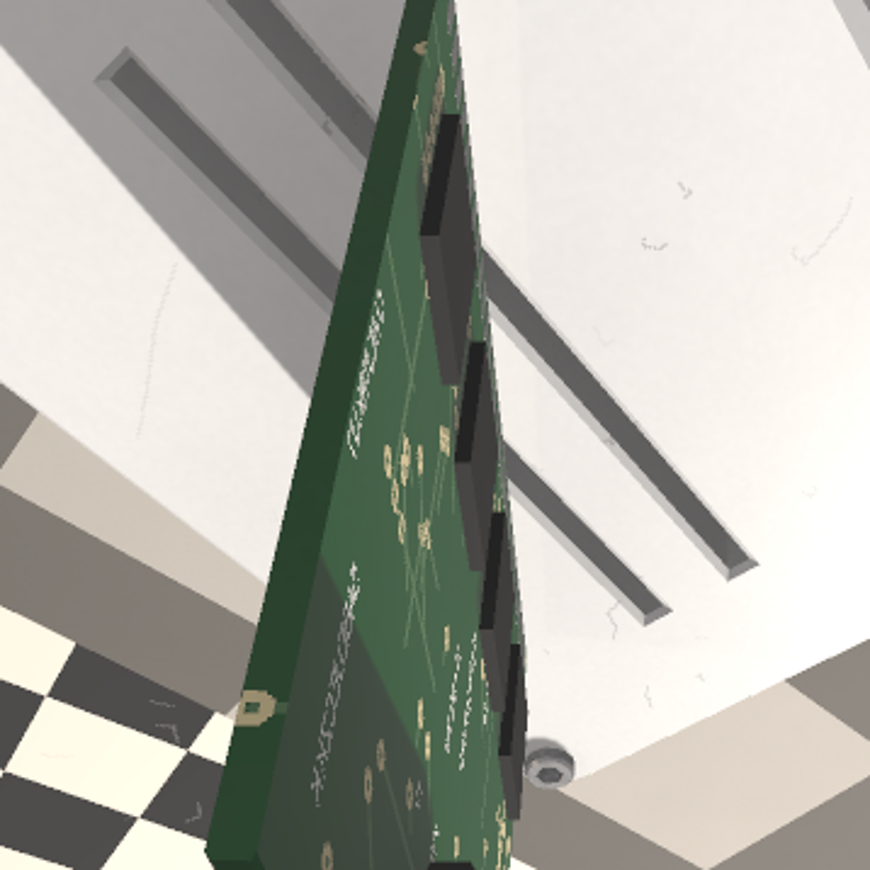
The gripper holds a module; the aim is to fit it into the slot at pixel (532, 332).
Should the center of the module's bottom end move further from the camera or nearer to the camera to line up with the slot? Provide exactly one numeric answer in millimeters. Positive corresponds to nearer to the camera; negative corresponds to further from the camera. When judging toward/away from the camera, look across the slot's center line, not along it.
2.5
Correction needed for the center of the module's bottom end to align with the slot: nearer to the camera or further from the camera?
Nearer
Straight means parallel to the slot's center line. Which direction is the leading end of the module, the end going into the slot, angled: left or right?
right
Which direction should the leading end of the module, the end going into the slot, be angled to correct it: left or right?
left
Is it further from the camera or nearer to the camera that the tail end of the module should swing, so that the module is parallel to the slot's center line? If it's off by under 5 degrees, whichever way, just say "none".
none
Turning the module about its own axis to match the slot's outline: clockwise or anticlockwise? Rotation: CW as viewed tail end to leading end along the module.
Anticlockwise
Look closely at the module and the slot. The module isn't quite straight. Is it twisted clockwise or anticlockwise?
clockwise
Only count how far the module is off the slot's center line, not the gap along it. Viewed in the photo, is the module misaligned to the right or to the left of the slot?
Left
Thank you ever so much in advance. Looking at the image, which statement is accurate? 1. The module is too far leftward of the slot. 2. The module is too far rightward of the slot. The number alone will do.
1
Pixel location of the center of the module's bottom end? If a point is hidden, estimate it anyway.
[487, 389]
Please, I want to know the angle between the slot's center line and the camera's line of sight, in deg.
33
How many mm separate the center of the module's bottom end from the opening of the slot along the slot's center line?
4.1 mm
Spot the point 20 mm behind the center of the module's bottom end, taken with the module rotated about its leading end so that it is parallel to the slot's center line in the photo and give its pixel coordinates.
[475, 572]
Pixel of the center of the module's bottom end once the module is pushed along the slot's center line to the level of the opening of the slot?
[489, 356]
